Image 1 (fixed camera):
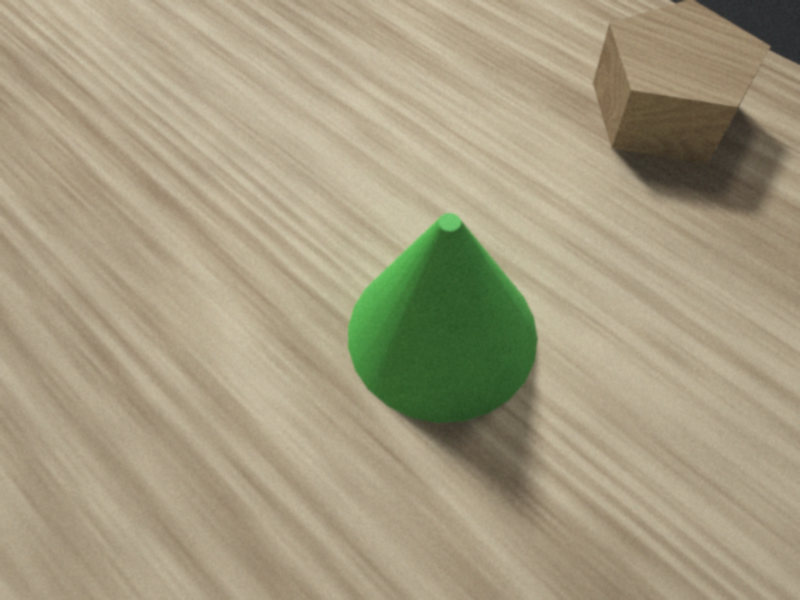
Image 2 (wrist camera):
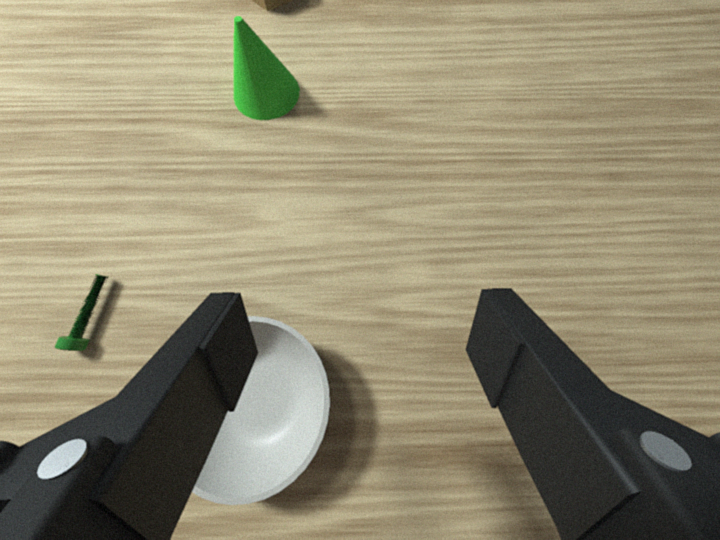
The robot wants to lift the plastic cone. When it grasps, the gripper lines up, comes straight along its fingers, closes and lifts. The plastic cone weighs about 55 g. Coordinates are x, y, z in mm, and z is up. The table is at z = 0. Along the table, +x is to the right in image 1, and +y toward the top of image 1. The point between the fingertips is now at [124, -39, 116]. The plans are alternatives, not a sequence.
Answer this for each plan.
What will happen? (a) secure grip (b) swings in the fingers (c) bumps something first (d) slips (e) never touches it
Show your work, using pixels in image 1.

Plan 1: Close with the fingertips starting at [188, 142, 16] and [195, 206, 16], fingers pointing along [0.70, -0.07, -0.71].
Open fingertips: [362, 400] and [388, 217]
Their height above the table: 16 mm
Way in: clear.
The fingers overlap it by 6 mm from their tips.
They meet a corner or a slope.
That's too steep for friction to hold.
Answer: d

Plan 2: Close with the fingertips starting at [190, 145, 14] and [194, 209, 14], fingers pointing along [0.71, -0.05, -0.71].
Open fingertips: [370, 392] and [387, 212]
Their height above the table: 14 mm
Way in: clear.
The fingers overlap it by 8 mm from their tips.
They meet a corner or a slope.
That's too steep for friction to hold.
Answer: d
